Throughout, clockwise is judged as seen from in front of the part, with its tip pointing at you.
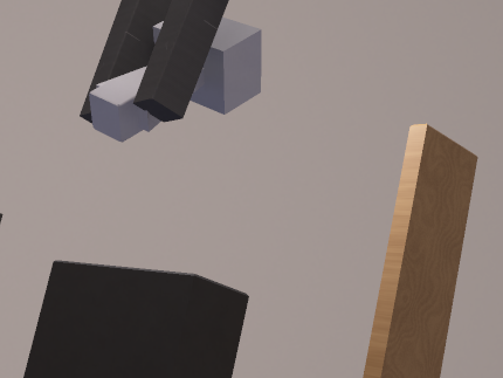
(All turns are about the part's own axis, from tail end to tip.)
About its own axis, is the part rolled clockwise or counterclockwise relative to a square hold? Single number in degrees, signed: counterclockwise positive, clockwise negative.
-28.7
